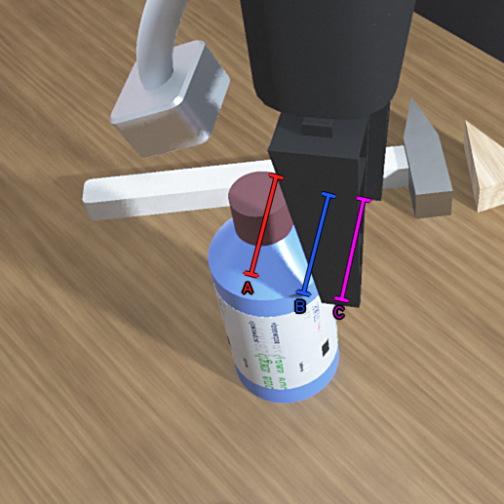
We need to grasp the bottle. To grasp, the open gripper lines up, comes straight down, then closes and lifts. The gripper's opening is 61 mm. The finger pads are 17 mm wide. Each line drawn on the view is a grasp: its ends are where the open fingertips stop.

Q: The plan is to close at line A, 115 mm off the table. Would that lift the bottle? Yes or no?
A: Yes
